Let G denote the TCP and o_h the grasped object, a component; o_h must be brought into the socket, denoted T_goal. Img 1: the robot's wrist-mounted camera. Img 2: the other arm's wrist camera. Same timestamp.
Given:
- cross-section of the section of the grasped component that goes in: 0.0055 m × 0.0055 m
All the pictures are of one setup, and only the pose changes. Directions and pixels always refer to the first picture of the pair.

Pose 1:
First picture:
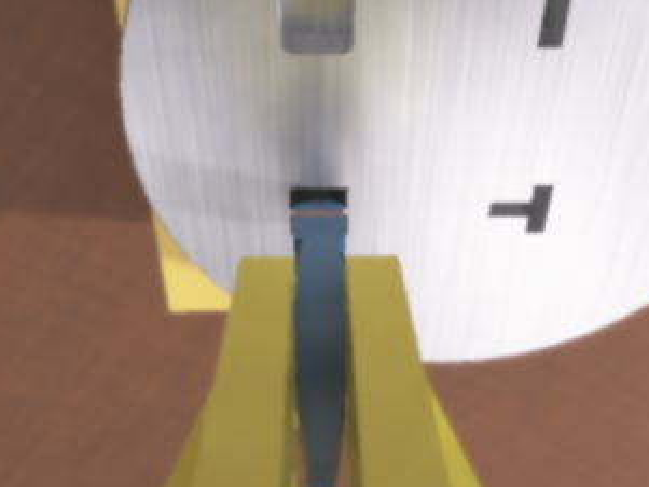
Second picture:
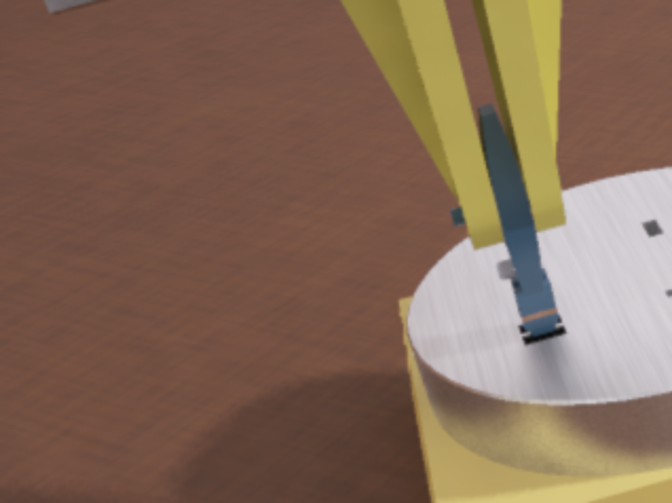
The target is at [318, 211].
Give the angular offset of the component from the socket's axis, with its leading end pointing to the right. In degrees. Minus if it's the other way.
0.0

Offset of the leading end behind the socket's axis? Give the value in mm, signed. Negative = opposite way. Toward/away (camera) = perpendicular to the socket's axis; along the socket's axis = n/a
0.0

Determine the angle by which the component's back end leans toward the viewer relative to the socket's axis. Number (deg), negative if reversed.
0.0

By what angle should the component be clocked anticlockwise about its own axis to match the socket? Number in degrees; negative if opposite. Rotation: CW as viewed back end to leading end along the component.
0.0

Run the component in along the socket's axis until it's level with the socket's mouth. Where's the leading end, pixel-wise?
[318, 211]

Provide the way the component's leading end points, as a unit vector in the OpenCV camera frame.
[-0.04, -0.59, 0.81]

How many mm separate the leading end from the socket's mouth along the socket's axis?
0.2 mm

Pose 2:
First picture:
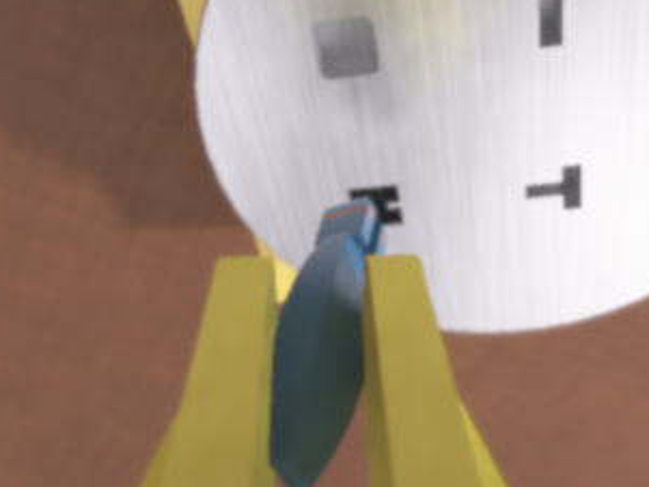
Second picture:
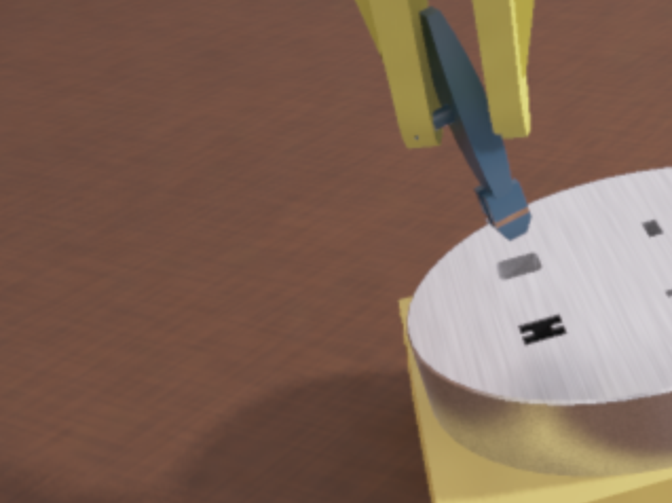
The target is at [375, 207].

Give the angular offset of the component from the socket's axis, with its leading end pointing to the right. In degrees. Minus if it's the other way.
+6.4

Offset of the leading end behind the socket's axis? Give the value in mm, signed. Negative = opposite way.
-8.6

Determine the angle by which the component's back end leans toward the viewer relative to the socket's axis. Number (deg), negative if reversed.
-1.1

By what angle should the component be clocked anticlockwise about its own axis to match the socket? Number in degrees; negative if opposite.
-13.1

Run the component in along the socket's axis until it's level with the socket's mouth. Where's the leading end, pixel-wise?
[365, 152]

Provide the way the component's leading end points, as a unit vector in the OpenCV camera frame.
[0.17, -0.60, 0.78]

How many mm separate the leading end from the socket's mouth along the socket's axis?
12.2 mm

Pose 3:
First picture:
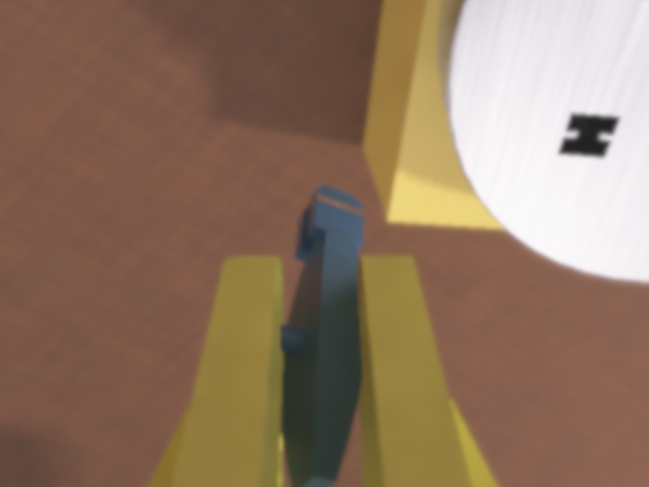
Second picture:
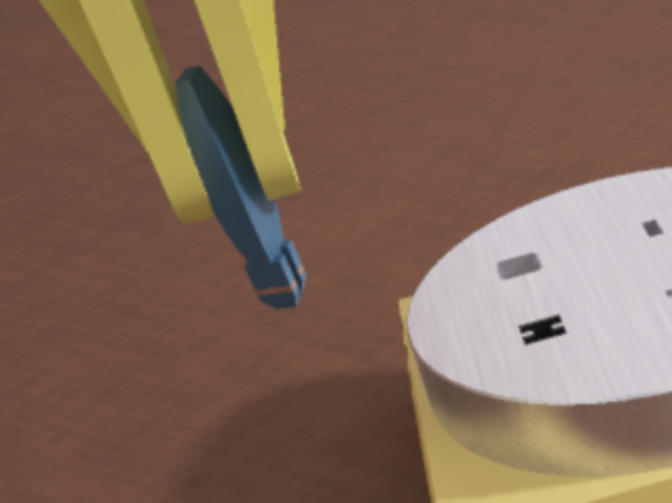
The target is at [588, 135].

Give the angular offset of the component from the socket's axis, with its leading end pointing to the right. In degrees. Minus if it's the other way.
+3.5

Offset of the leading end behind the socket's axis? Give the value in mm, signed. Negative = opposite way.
-12.5

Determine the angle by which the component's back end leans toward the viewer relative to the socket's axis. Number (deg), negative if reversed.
-4.0

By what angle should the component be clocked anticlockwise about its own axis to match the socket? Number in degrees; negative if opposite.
+19.2

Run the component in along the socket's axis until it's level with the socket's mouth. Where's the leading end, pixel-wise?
[331, 121]

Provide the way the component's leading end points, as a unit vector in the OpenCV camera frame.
[0.02, -0.69, 0.72]

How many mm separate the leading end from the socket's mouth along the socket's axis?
15.9 mm
